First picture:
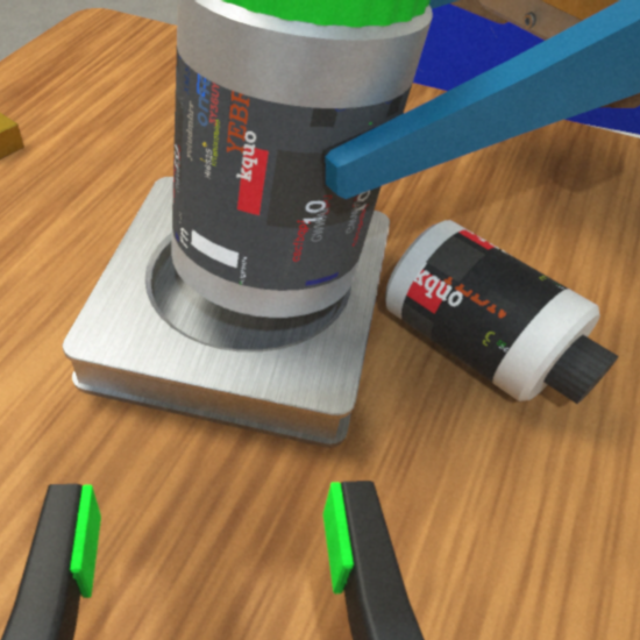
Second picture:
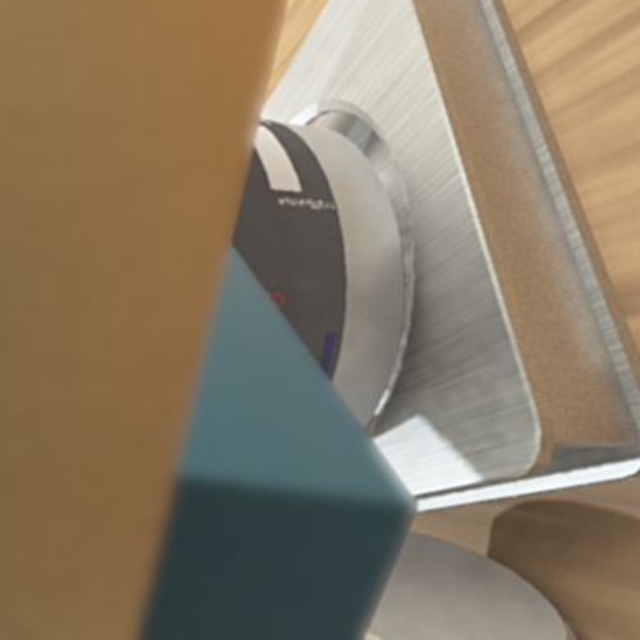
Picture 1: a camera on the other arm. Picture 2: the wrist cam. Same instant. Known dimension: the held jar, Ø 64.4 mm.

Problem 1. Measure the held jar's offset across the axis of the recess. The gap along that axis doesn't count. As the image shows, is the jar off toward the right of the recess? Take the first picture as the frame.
Yes

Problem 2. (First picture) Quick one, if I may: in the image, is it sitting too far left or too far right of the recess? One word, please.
right

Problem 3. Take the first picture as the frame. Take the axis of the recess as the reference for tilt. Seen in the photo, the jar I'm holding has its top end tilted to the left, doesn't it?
No

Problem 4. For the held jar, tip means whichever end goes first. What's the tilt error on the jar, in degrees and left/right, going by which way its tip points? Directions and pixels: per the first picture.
5° left

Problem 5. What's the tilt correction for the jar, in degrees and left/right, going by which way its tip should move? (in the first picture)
5° right

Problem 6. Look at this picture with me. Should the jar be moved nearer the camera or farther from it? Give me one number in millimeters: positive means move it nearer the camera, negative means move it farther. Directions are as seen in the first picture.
+2.6 mm

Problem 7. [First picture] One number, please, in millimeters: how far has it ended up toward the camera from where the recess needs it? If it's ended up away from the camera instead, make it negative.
-2.6 mm

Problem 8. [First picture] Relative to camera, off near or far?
Far

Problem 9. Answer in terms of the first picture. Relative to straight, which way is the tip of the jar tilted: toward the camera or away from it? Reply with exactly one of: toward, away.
toward
